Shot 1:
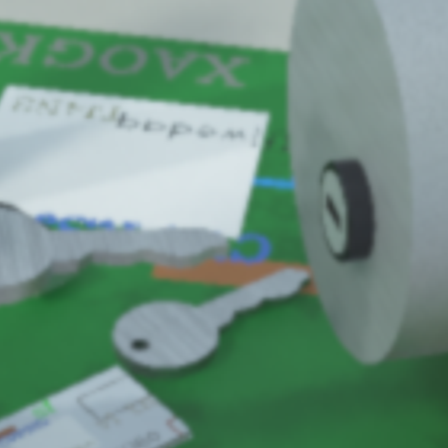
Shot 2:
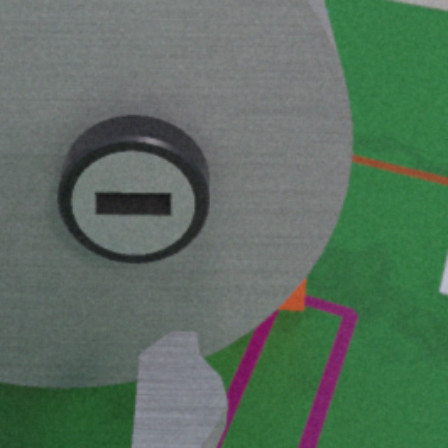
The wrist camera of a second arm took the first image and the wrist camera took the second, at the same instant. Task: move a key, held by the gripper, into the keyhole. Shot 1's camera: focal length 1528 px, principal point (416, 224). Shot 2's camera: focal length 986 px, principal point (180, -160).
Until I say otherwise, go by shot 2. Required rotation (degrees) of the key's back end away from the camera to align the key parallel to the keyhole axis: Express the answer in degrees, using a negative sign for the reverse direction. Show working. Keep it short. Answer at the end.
If it were straight, the key would be seen about 45° from end-on
It's seen about 39° from end-on
Its back end leans 45 - 39 = 6° nearer to the camera, so its tip points further from the camera
Answer: 6
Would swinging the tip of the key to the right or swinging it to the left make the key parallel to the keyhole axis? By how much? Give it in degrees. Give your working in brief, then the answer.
Tip at (183, 342)
10 mm back along its center line: (181, 426)
If it were straight, that would be at (182, 436)
The difference has a component of 1.1 px to the left
At about 11.86 px/mm, that's 1.1 / 11.86 = 0.1 mm
Its back end leans asin(0.1 / 10) = 1° that way, so its tip points to the right
Answer: left, 1°
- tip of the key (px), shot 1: (226, 246)
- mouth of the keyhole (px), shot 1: (333, 212)
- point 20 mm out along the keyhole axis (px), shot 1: (215, 225)
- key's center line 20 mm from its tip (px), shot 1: (100, 250)
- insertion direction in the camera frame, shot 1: [0.94, -0.11, 0.32]
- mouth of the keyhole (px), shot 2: (133, 203)
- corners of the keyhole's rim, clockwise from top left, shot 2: (95, 191), (171, 192), (171, 215), (95, 214)
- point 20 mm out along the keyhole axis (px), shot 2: (119, 343)
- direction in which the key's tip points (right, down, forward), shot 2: [0.02, -0.21, 0.98]
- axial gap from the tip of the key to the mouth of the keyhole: 19.6 mm
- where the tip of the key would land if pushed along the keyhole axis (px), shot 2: (186, 205)
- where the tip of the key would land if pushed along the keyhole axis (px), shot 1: (344, 232)
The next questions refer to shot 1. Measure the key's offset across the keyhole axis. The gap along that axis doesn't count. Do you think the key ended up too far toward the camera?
Yes
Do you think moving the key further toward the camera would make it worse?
Yes
